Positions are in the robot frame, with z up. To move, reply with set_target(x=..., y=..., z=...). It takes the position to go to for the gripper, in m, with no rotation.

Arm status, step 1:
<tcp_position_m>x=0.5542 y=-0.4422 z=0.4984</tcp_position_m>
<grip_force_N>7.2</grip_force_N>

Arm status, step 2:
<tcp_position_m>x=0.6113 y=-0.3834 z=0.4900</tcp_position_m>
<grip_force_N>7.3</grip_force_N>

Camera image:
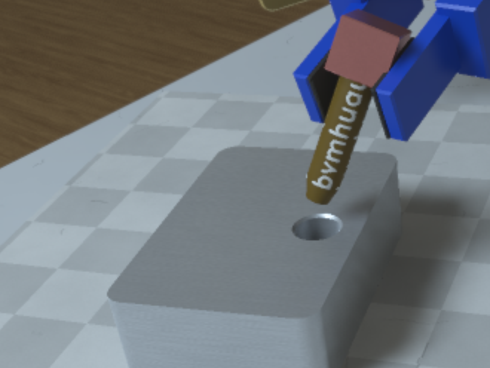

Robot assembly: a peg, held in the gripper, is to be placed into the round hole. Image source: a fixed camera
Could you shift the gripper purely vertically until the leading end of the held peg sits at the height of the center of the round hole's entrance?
set_target(x=0.6113, y=-0.3834, z=0.4794)
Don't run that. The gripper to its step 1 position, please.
set_target(x=0.5542, y=-0.4422, z=0.4984)
